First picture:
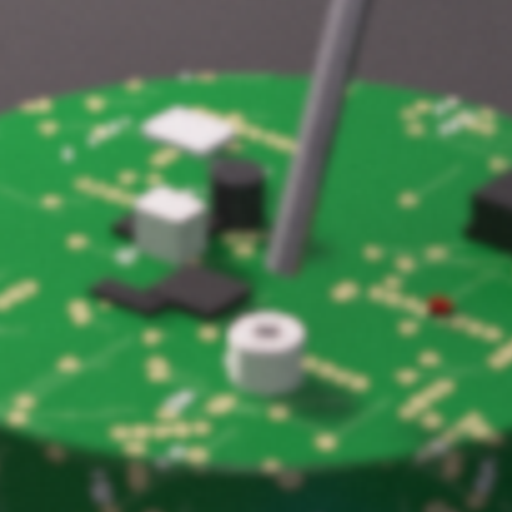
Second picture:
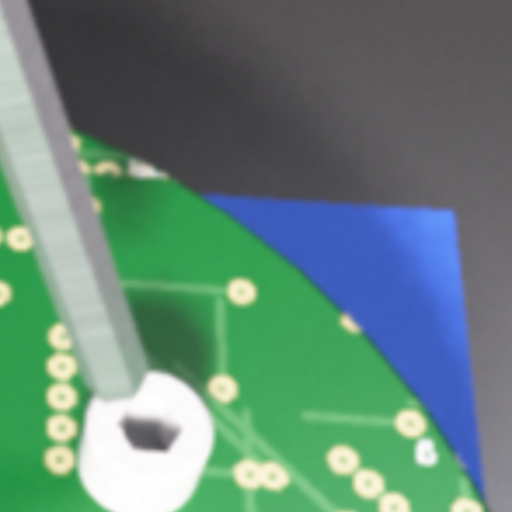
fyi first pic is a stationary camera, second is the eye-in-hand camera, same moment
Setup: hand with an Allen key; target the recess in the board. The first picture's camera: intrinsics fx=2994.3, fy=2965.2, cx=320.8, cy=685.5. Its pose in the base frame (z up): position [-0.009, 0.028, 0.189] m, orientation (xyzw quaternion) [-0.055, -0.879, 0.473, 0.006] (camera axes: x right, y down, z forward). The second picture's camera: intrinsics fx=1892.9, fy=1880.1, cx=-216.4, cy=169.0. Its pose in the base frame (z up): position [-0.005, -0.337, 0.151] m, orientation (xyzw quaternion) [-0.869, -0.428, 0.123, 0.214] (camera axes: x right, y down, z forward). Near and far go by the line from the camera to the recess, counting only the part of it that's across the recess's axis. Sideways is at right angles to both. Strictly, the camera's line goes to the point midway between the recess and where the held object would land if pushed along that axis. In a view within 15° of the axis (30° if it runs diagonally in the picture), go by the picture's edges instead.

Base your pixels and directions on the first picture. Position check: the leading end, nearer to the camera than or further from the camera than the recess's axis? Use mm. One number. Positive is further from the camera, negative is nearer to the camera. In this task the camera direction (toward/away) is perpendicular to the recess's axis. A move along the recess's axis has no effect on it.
2.5
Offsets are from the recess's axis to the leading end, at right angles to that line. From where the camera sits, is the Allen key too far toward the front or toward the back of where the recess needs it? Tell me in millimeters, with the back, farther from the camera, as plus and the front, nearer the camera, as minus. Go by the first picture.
+2.5 mm
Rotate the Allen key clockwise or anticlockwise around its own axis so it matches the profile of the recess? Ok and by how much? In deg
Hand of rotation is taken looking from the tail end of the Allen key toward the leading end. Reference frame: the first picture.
6° clockwise
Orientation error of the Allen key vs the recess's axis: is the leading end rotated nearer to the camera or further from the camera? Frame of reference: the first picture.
nearer
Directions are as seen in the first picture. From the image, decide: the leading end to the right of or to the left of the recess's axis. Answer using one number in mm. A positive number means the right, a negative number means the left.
1.6
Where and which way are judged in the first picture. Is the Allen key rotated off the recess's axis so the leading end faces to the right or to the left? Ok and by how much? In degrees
13° left
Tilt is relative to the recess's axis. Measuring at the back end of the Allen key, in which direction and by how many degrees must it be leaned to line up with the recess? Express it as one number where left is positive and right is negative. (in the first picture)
+13°
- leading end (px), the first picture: (282, 272)
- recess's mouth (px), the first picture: (268, 331)
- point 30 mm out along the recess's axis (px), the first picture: (270, 101)
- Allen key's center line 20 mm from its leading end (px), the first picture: (324, 111)
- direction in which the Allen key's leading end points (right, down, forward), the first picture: [-0.25, 0.88, 0.40]
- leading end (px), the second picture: (118, 380)
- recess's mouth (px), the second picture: (150, 424)
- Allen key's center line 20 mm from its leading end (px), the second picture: (55, 206)
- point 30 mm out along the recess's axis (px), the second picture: (226, 191)
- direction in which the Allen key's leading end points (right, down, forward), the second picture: [0.31, 0.59, 0.75]
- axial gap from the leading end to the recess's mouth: 6.7 mm
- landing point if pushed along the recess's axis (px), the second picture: (105, 423)
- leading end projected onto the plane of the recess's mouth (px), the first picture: (281, 321)
